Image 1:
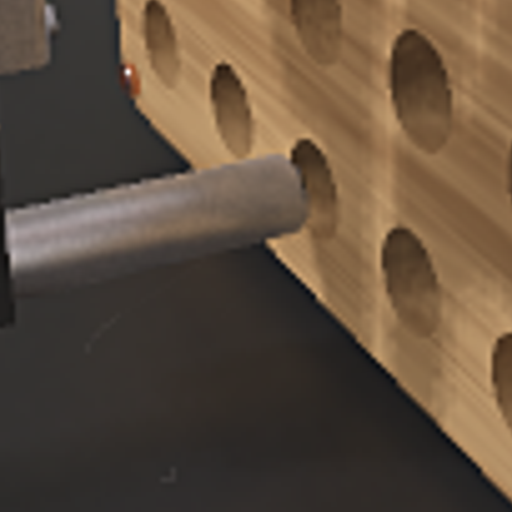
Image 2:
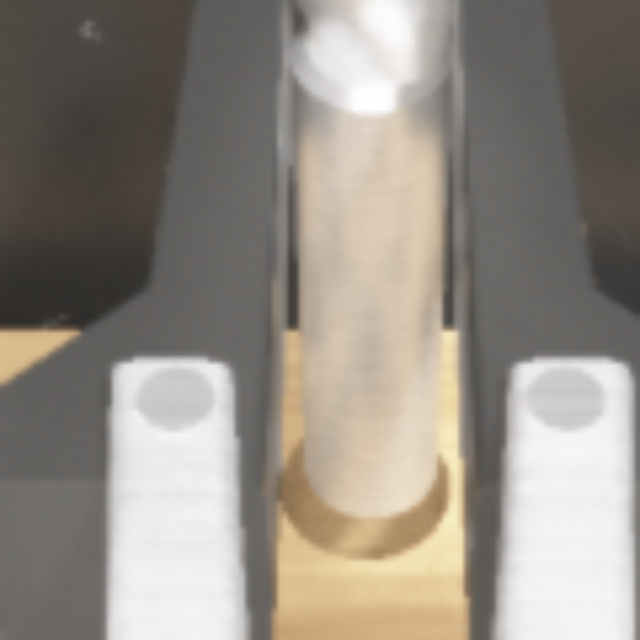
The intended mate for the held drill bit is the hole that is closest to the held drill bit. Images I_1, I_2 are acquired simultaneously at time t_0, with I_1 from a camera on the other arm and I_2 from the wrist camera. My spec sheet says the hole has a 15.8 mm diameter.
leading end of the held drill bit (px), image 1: (294, 191)
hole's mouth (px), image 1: (313, 190)
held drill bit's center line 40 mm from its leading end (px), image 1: (29, 252)
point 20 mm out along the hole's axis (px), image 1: (187, 219)
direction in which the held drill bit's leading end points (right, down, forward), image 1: [0.85, -0.26, 0.45]
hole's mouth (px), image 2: (365, 485)
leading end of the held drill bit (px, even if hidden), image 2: (371, 468)
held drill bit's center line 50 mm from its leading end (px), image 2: (370, 81)
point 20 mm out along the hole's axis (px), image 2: (365, 349)
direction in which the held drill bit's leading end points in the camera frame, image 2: [0.00, 0.74, 0.67]
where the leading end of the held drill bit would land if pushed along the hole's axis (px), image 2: (371, 487)
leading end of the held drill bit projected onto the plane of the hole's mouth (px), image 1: (312, 187)
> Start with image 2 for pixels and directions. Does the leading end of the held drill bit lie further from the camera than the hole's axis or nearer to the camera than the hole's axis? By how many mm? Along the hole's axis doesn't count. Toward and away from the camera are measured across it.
nearer, 0.2 mm
